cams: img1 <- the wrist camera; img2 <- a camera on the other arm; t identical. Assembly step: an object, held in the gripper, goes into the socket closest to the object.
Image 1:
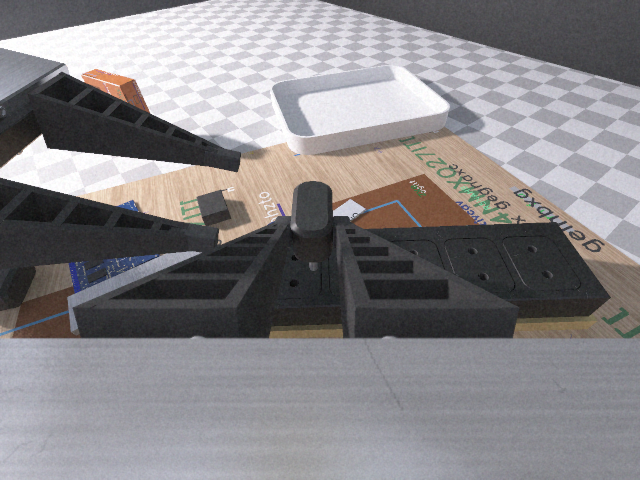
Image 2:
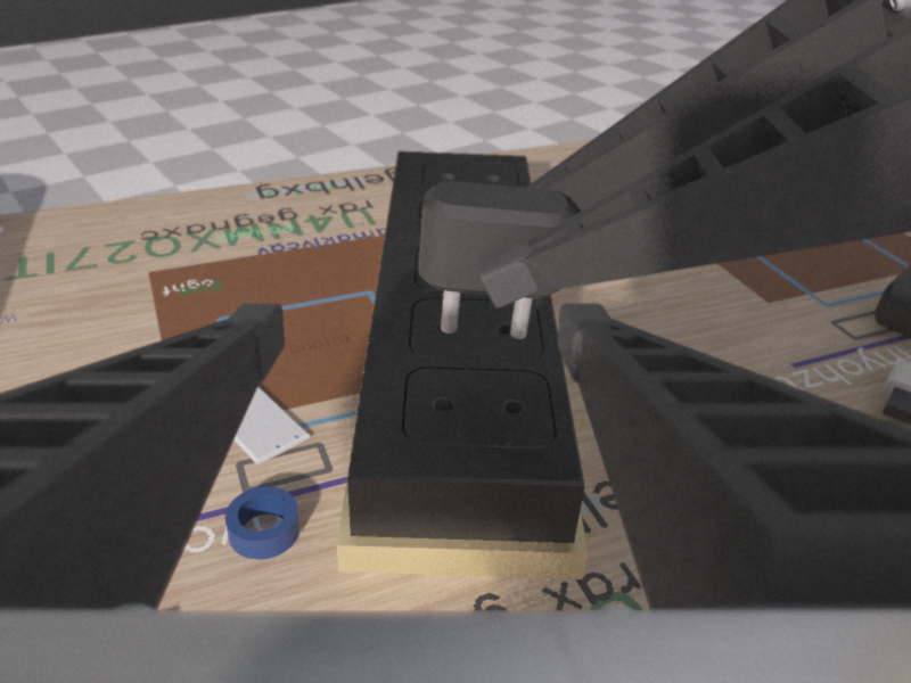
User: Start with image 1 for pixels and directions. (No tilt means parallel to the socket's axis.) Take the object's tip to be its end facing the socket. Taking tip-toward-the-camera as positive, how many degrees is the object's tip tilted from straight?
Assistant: -2.9 degrees
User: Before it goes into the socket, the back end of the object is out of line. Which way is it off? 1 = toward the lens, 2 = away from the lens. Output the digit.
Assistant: 1
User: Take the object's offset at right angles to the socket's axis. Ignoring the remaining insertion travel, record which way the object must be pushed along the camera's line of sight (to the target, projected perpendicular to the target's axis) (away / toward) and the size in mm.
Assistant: Away, 2 mm
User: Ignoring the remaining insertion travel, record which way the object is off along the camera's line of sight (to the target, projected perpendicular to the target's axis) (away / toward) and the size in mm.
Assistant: Toward, 2 mm
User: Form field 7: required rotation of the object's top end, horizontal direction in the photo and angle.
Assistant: Left, 1.6°
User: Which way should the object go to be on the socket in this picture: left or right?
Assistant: left
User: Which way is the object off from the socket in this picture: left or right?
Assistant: right
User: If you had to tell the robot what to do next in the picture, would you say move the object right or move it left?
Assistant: I'd say move it left.
